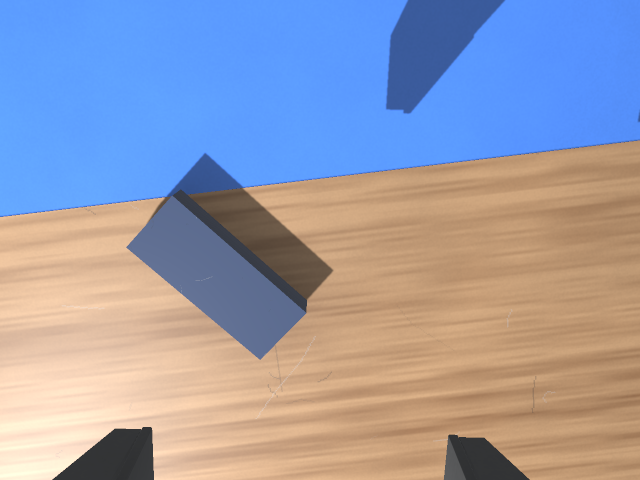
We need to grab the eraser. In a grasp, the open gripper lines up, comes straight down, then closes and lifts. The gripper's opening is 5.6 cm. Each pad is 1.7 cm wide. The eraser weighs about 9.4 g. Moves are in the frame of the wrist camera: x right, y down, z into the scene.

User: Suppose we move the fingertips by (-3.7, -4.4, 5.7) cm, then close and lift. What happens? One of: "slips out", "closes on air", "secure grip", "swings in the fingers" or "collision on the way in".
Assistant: secure grip
